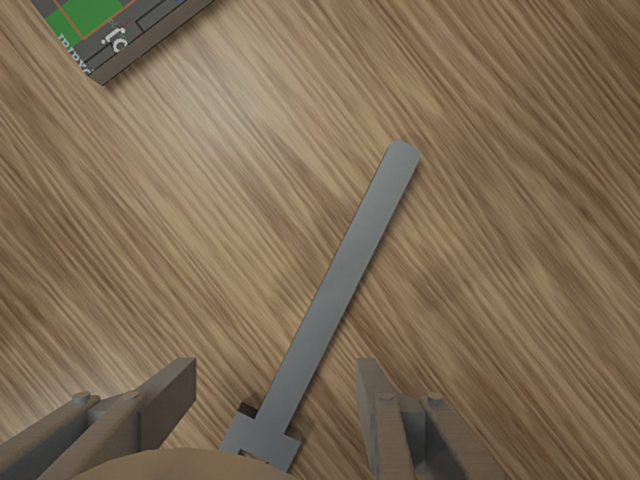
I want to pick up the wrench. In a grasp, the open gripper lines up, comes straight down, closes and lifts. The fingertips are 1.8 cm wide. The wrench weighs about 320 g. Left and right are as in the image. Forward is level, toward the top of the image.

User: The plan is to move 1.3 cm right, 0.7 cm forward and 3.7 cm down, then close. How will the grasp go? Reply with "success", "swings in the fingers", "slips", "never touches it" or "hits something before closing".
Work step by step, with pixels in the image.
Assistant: Open fingertips: (246, 336) and (373, 336)
Their height above the table: 0.7 cm
Way in: clear.
The fingers overlap it by 0.3 cm from their tips.
Width at the pads: 2.6 cm
Once gripped, the pads press on it head-on.
Weight: about 320 g
Center of mass: (314, 333), 0.1 cm horizontally from the middle of where it's gripped
The pads can hold that.
Answer: success
